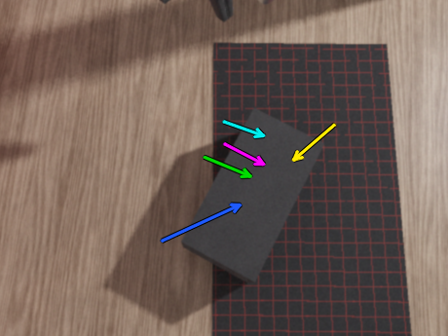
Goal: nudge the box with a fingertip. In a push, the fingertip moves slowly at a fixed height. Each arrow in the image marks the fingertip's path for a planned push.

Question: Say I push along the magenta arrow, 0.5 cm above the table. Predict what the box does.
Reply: It slides, and turns clockwise by about 20° (seen from above).
